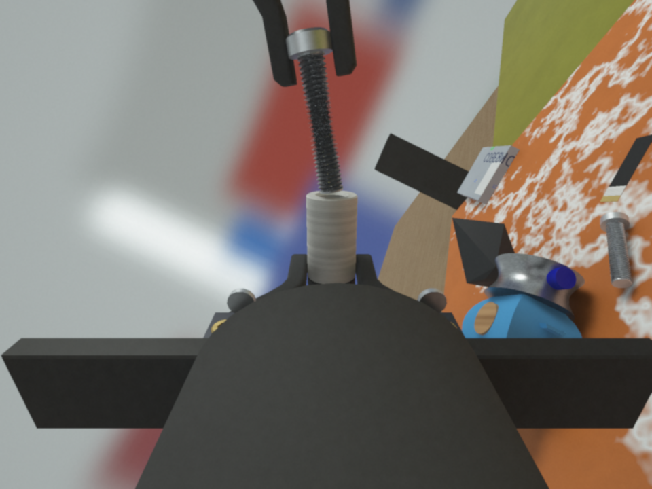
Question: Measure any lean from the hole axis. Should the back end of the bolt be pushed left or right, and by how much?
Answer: Right, 9°

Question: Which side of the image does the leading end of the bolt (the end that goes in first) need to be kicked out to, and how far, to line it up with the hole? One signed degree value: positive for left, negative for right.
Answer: 9°

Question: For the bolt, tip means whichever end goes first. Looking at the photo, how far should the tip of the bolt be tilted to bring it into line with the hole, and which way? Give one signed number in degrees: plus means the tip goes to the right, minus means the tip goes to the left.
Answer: -9°

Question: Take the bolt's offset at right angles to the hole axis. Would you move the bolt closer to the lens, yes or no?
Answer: No

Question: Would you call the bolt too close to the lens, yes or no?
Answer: Yes

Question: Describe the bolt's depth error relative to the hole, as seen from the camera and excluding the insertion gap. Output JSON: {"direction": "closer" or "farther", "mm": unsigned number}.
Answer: {"direction": "closer", "mm": 3.4}
